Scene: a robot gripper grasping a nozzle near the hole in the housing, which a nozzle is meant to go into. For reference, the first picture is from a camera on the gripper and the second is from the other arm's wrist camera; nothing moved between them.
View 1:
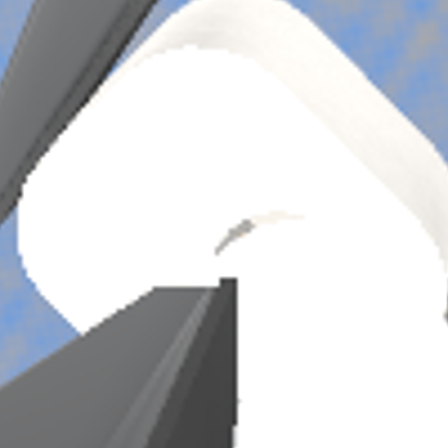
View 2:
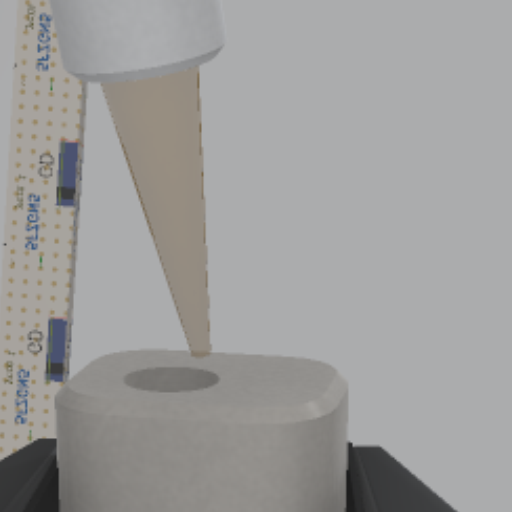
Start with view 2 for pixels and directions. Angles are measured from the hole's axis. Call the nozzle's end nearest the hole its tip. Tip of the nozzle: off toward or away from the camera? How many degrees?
Away, 7°

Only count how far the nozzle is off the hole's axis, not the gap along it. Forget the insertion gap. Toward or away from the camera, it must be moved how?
Away from the camera

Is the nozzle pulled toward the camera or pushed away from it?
pulled

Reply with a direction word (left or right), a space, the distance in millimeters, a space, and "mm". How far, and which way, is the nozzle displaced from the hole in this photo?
right 2.9 mm

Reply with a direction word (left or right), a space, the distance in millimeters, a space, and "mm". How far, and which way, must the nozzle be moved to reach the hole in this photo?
left 2.9 mm

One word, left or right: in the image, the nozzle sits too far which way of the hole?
right

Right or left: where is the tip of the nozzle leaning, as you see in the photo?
right

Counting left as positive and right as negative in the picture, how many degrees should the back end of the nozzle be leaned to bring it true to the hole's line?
-9°

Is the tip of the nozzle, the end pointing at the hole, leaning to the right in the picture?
Yes
